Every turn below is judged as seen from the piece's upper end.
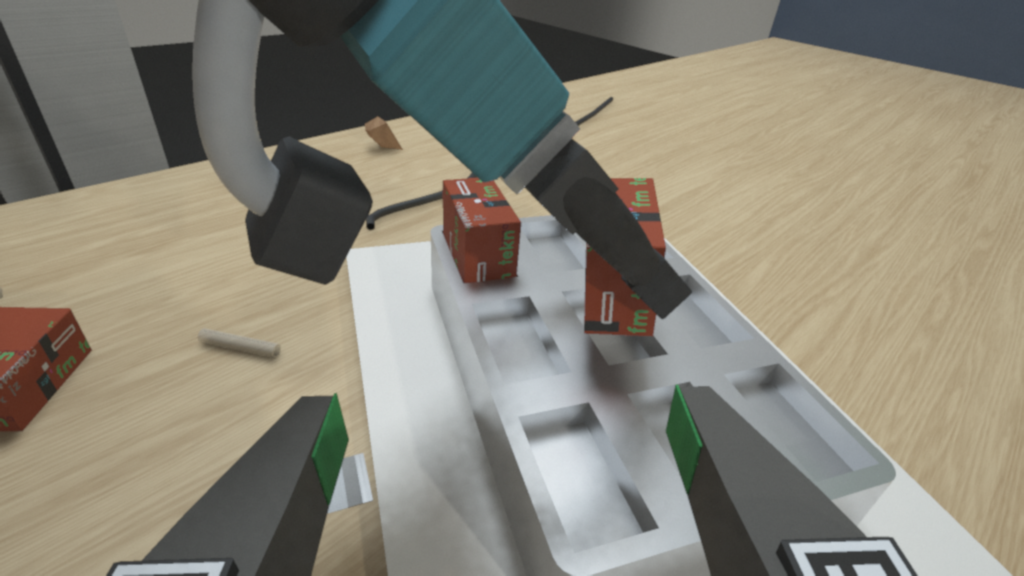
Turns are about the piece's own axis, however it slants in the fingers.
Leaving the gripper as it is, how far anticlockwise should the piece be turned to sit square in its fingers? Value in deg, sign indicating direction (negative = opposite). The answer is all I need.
+29.6
